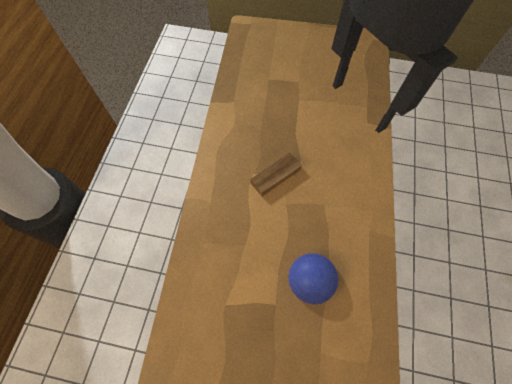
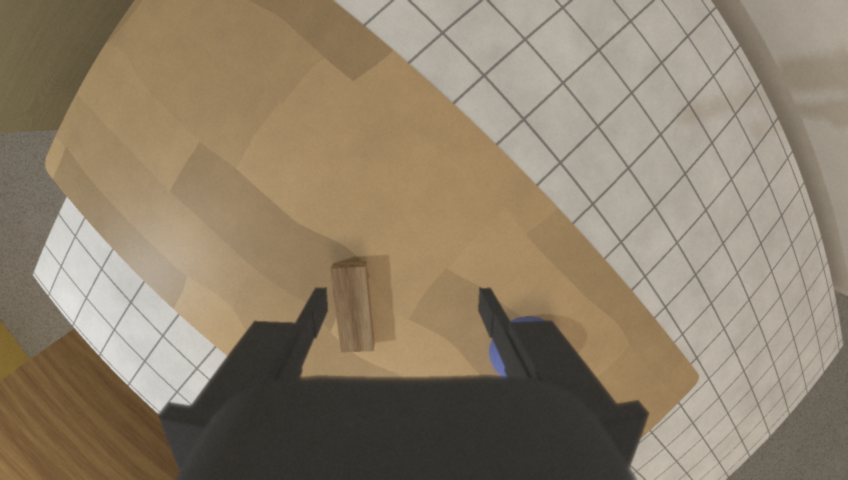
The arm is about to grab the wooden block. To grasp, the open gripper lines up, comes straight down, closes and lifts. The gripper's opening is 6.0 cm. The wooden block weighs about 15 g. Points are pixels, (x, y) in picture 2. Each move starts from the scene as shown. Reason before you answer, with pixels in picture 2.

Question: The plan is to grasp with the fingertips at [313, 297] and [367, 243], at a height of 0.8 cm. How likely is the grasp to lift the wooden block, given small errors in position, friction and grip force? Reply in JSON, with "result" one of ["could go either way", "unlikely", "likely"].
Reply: Way in: clear.
The fingers overlap it by 0.6 cm from their tips.
They meet a corner or a slope.
That's too steep for friction to hold.
Answer: {"result": "unlikely"}

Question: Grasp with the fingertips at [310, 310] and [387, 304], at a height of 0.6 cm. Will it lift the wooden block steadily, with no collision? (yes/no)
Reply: Way in: clear.
The fingers overlap it by 0.8 cm from their tips.
Width at the pads: 2.5 cm
Once gripped, the pads press on it head-on.
Weight: about 15 g
Center of mass: [353, 308], 0.0 cm horizontally from the middle of where it's gripped
The pads can hold that.
Answer: yes

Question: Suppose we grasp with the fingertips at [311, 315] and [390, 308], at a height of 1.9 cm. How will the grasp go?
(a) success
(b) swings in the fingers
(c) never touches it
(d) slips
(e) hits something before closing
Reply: Way in: clear.
Between the pads: nothing. They close 0.5 cm short of it.
Answer: c

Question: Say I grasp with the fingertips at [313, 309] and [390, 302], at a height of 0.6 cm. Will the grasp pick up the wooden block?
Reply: Way in: clear.
The fingers overlap it by 0.8 cm from their tips.
Width at the pads: 2.5 cm
Once gripped, the pads press on it head-on.
Weight: about 15 g
Center of mass: [353, 308], 0.2 cm horizontally from the middle of where it's gripped
The pads can hold that.
Answer: Yes.

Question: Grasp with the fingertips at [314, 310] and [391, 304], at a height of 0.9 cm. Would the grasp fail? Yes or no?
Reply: Way in: clear.
The fingers overlap it by 0.4 cm from their tips.
Width at the pads: 2.5 cm
Once gripped, the pads press on it head-on.
Weight: about 15 g
Center of mass: [353, 308], 0.1 cm horizontally from the middle of where it's gripped
The pads can hold that.
Answer: No

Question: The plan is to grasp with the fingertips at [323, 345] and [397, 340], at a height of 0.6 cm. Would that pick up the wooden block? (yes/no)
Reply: Way in: clear.
The fingers overlap it by 0.7 cm from their tips.
Width at the pads: 2.5 cm
Once gripped, the pads press on it head-on.
Weight: about 15 g
Center of mass: [353, 308], 3.2 cm horizontally from the middle of where it's gripped
The pads can hold that.
Answer: yes
